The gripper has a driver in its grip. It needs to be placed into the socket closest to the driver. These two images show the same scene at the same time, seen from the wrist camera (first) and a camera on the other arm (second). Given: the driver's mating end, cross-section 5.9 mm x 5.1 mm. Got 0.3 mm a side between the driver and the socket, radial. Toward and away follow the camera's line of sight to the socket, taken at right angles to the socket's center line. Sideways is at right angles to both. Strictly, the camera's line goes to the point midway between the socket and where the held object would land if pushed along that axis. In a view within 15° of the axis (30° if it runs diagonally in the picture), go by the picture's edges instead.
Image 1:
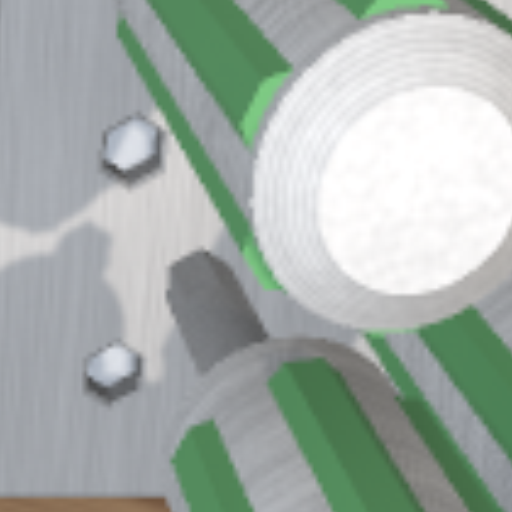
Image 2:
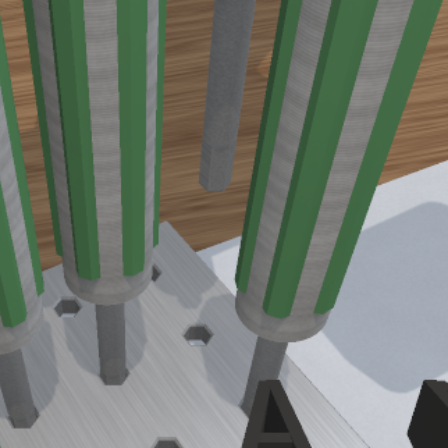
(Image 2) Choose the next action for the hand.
It's lined up and straight, so guide it straight in.
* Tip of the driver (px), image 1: [197, 281]
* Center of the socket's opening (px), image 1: [134, 152]
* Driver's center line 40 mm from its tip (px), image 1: [284, 458]
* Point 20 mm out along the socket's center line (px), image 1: [160, 205]
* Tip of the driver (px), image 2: [214, 183]
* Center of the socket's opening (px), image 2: [197, 334]
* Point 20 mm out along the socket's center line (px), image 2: [204, 274]
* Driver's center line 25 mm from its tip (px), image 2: [229, 50]
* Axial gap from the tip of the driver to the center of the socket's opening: 43.3 mm
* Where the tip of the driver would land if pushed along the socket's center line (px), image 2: [197, 334]
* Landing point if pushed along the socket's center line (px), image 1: [134, 153]
